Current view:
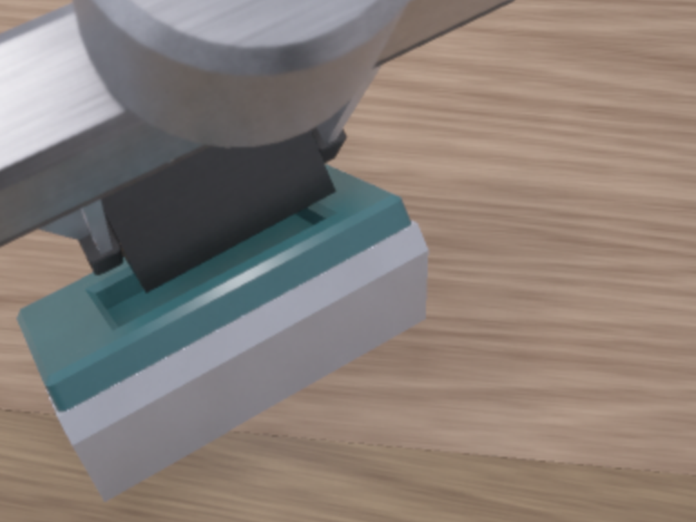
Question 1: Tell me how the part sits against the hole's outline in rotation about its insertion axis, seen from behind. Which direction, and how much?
Clockwise, 2 degrees
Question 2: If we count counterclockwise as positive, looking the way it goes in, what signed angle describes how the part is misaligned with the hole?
-2°
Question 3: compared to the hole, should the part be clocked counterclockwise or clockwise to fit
counterclockwise
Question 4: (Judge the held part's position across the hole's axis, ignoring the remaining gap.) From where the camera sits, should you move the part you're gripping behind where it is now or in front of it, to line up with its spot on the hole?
In front
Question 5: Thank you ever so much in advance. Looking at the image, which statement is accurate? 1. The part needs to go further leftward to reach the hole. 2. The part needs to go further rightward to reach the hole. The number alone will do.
1
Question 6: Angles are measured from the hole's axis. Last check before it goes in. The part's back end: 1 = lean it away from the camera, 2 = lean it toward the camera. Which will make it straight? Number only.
1
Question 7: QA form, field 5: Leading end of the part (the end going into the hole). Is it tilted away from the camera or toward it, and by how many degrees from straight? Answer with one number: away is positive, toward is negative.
7°
